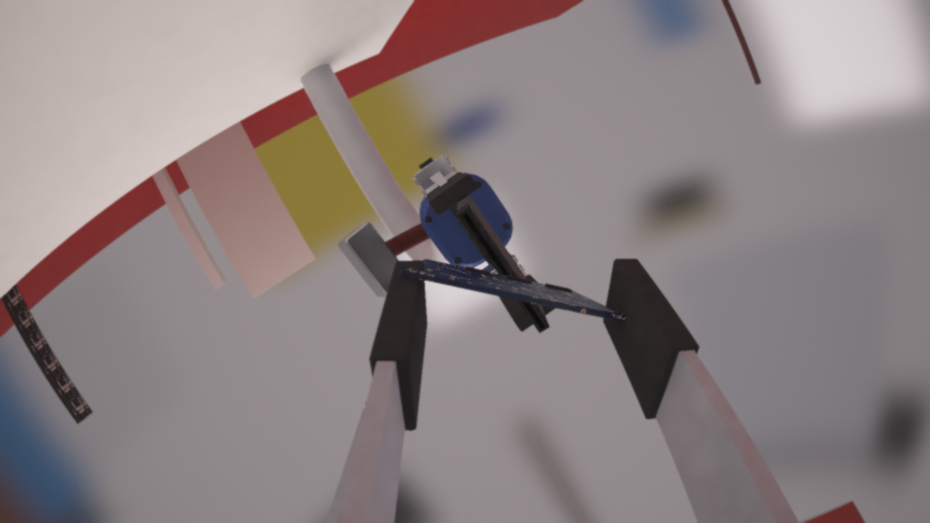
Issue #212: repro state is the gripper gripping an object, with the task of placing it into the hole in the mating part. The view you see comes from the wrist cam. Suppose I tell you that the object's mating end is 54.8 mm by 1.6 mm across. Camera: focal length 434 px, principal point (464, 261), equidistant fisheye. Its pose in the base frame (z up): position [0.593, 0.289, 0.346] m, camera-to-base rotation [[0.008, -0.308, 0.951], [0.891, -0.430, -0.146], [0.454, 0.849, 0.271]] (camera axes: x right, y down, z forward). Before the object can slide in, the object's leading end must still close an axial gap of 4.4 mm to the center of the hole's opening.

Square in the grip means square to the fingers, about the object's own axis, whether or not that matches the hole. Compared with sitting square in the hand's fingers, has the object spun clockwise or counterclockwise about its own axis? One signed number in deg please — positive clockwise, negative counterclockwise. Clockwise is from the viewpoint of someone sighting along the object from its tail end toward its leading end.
13
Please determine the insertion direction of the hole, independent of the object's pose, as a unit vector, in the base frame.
[1.00, 0.00, -0.01]
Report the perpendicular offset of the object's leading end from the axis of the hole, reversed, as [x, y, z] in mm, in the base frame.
[0.0, 2.3, 2.0]
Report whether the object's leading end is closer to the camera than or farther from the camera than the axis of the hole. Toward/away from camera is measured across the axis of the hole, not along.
closer
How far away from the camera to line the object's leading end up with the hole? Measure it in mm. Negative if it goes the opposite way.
1.4
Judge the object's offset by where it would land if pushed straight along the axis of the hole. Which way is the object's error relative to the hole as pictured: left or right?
Left
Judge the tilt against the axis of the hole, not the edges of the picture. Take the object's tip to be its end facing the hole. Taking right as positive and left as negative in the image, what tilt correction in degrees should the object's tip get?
3°
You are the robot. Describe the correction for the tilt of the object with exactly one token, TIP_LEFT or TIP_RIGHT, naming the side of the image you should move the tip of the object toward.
TIP_RIGHT
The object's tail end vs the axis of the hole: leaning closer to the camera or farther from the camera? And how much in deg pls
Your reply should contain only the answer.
closer, 15 deg
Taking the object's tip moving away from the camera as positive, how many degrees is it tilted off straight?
15°
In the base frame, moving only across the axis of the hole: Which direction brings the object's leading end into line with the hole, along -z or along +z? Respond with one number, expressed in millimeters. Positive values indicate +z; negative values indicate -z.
2.0
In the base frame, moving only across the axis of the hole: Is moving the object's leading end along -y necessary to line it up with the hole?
no
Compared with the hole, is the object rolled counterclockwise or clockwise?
counterclockwise
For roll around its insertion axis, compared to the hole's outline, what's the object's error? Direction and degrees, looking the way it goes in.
Counterclockwise 44°
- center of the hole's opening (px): (506, 274)
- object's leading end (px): (499, 276)
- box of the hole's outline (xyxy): [462, 214, 544, 328]
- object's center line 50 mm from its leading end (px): (513, 292)
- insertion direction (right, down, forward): [0.00, -0.31, 0.95]
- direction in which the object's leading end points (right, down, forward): [0.01, -0.04, 1.00]
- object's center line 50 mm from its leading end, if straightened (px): (512, 343)
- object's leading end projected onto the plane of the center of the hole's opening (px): (498, 272)
